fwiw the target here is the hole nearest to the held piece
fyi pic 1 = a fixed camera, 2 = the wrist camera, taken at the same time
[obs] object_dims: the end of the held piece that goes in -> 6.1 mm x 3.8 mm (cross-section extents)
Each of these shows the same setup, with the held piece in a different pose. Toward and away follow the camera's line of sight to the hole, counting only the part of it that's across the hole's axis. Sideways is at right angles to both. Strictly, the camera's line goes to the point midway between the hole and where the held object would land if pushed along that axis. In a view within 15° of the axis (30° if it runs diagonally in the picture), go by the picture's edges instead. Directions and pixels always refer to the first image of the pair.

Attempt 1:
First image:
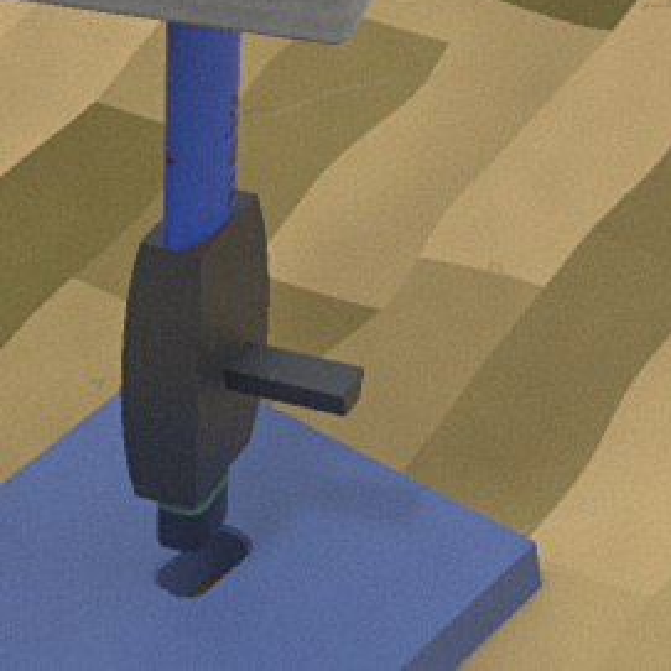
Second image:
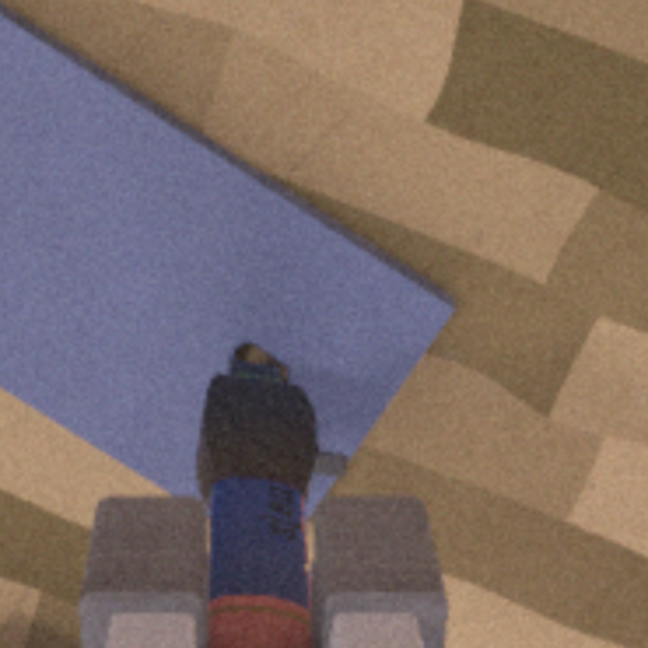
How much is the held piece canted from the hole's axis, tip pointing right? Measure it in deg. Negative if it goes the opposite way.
-11

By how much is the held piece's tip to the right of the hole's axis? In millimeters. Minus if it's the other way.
0
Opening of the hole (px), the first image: [201, 560]

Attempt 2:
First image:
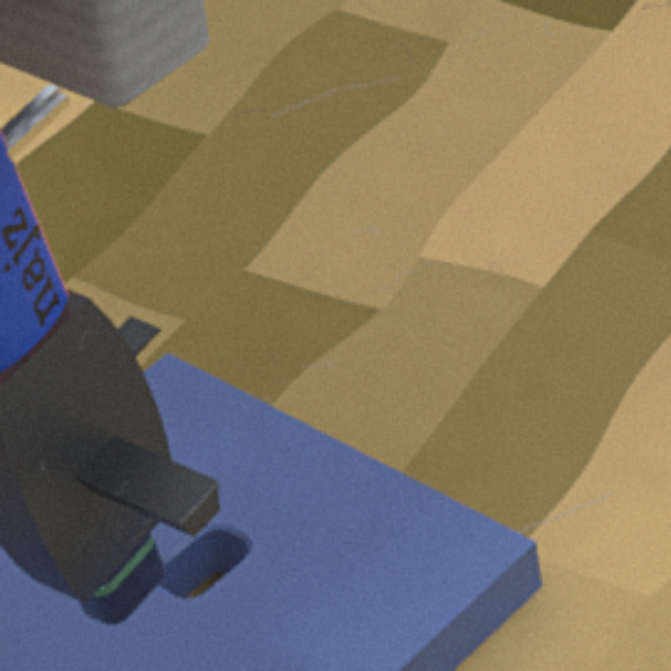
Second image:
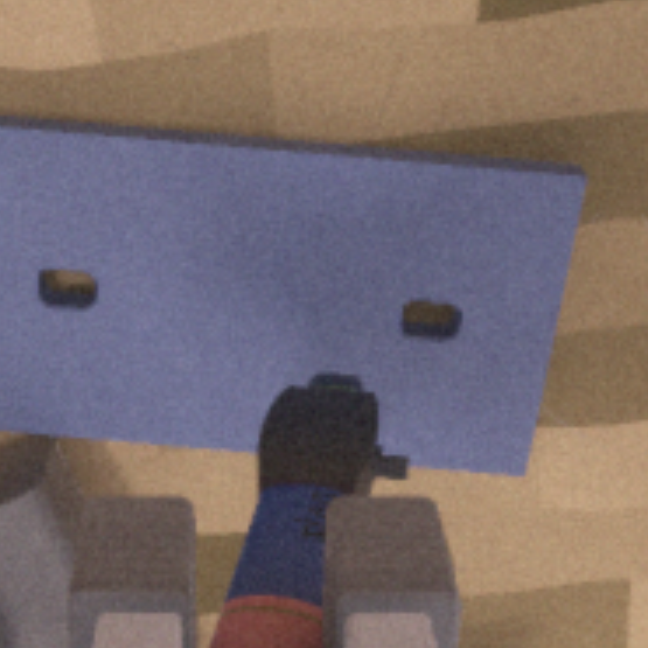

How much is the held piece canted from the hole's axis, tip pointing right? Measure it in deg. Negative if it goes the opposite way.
6

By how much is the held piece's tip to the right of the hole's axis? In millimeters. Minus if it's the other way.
-6
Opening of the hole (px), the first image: [201, 560]

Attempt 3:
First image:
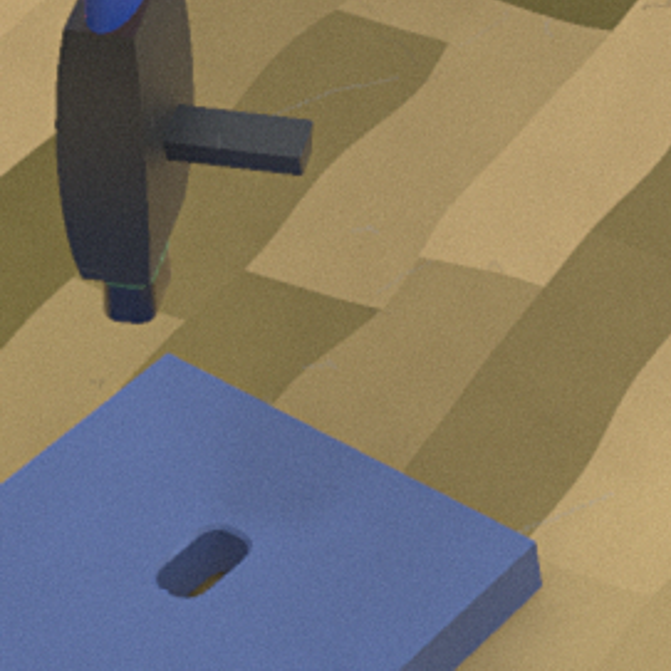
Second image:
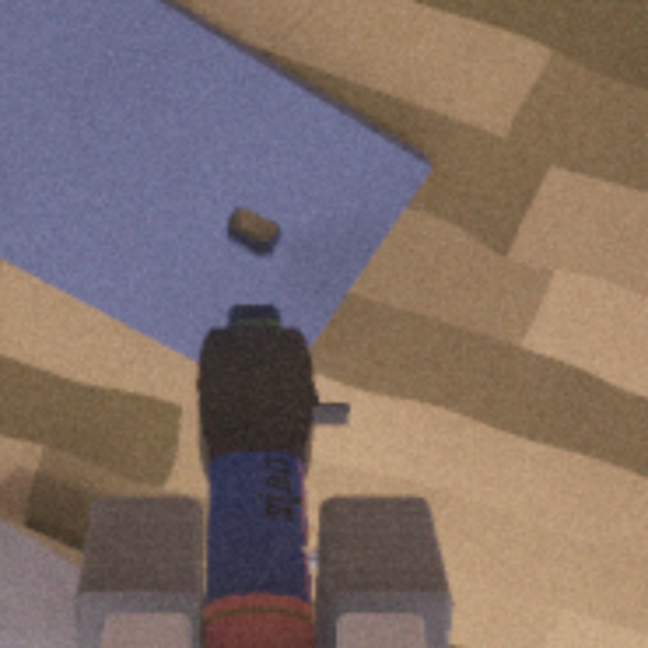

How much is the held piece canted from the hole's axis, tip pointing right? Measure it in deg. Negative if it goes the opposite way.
-6

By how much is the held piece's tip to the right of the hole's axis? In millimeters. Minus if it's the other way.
0
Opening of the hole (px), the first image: [201, 560]

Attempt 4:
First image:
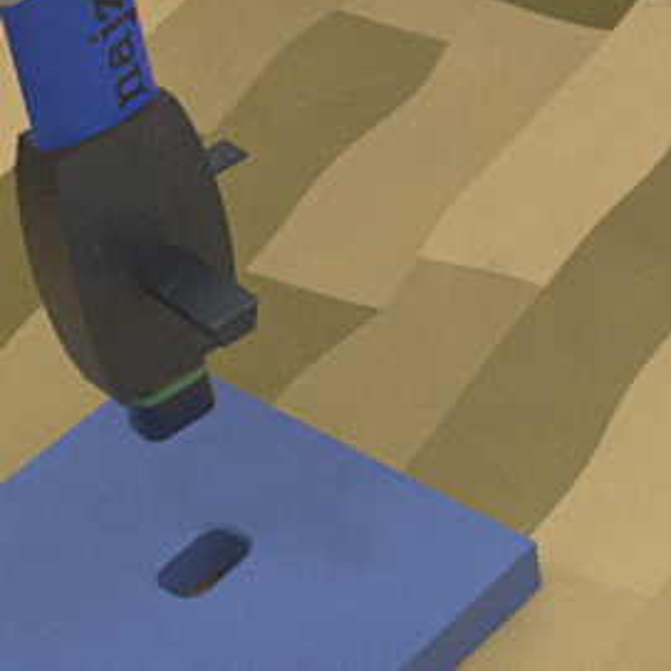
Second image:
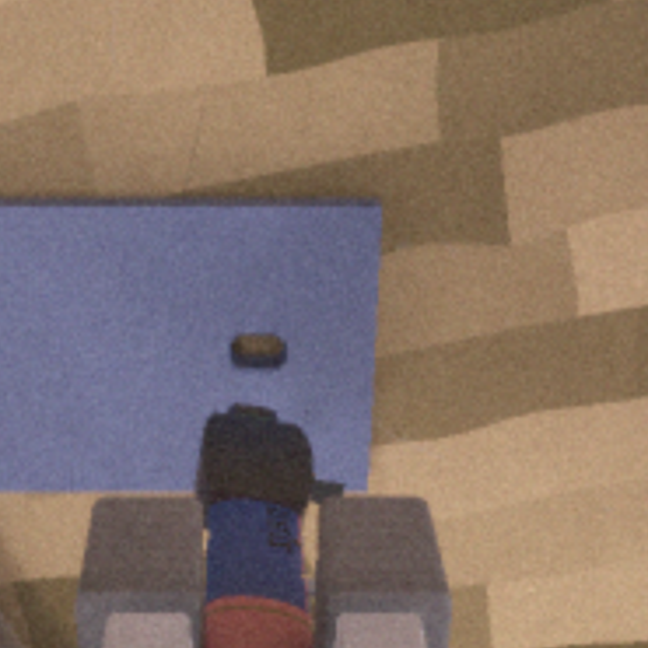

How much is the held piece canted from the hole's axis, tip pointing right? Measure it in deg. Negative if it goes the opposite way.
1

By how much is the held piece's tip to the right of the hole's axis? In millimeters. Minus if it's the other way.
0
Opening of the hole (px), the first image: [201, 560]

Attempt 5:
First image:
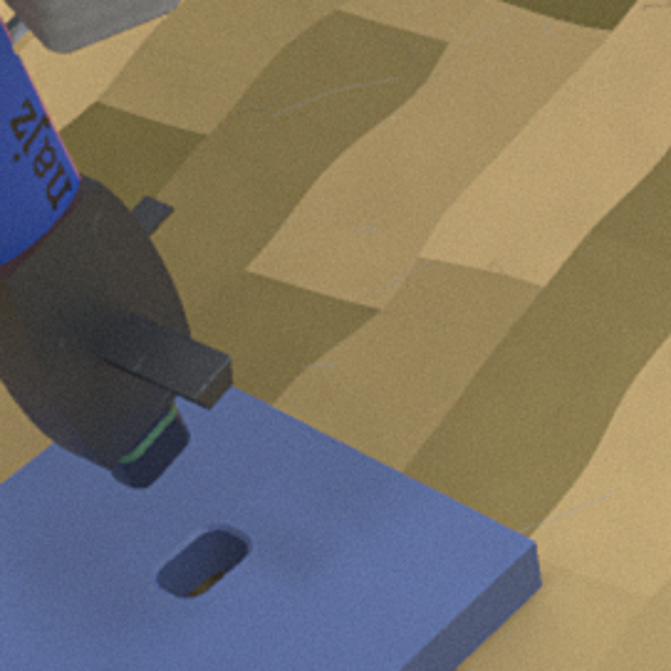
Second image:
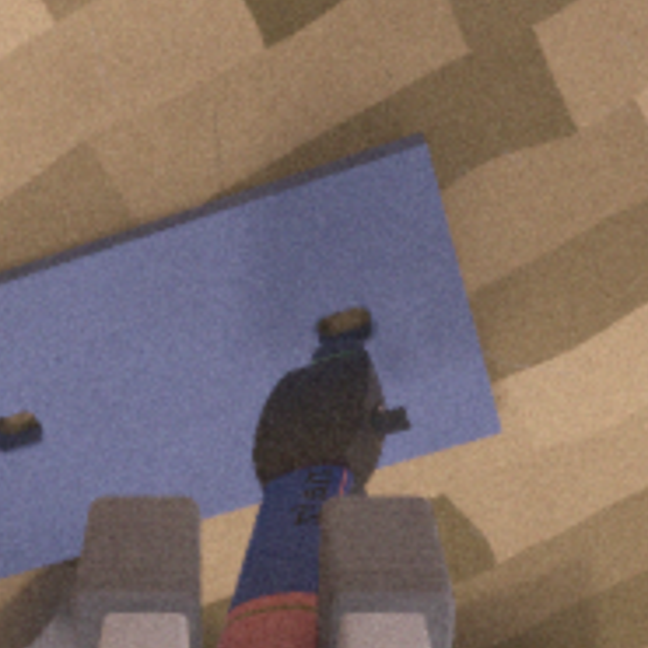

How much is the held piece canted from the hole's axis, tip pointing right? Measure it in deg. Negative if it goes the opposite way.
9

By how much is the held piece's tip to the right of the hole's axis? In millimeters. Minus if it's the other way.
-2
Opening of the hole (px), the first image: [201, 560]
